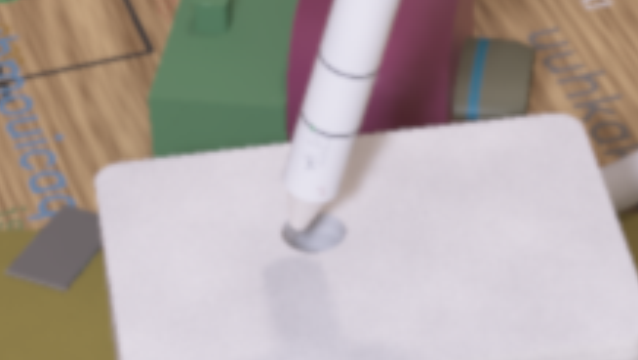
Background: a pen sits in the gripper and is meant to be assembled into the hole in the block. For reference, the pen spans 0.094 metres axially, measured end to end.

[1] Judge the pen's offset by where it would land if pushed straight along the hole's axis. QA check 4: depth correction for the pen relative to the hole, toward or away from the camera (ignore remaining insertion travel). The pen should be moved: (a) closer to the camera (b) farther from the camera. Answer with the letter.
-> b
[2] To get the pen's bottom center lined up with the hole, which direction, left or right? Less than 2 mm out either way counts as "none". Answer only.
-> Right
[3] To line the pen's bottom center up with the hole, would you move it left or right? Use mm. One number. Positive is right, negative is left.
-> 4
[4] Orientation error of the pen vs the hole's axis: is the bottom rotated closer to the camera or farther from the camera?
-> Farther
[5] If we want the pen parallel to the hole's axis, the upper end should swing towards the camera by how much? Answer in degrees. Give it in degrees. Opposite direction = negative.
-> -2
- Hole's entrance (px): (313, 232)
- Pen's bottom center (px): (294, 237)
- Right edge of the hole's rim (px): (346, 230)
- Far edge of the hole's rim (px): (312, 211)
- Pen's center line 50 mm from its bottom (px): (362, 16)
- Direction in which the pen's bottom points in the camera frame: [-0.27, 0.69, 0.67]
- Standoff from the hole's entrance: 4 mm
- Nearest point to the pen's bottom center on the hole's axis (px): (313, 213)
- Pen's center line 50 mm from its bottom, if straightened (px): (281, 4)
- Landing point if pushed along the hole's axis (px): (295, 256)
